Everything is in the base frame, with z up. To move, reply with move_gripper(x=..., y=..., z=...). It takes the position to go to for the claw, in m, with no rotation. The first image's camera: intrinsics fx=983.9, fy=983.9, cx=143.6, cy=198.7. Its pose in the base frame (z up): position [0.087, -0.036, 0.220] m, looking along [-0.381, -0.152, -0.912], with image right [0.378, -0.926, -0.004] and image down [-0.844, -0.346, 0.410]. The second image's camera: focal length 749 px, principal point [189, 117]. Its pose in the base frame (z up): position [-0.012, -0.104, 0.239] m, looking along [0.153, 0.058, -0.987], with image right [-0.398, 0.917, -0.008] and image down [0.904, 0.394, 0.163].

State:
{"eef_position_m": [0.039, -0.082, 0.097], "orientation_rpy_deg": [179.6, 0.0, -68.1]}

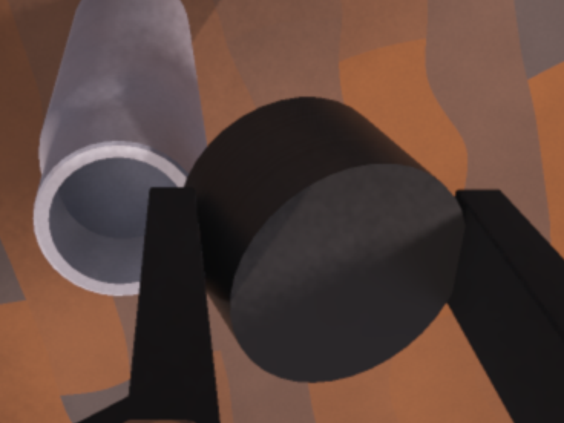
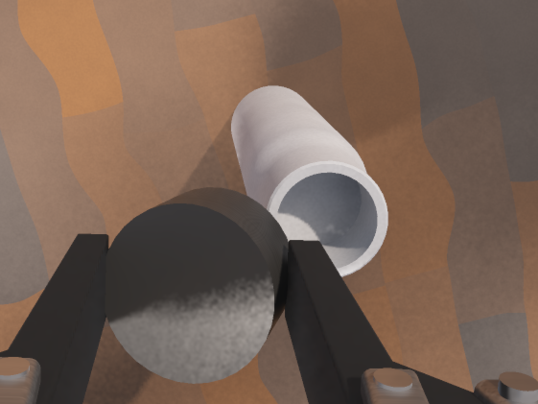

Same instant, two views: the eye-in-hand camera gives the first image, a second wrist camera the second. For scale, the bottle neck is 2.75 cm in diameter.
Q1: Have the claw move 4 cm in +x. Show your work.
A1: Now at [0.039, -0.082, 0.097]
Move by [0.040, 0.000, 0.000]
x: 0.039 + 0.040 = 0.079
y: -0.082 + 0.000 = -0.082
z: 0.097 + 0.000 = 0.097
Answer: move_gripper(x=0.079, y=-0.082, z=0.097)
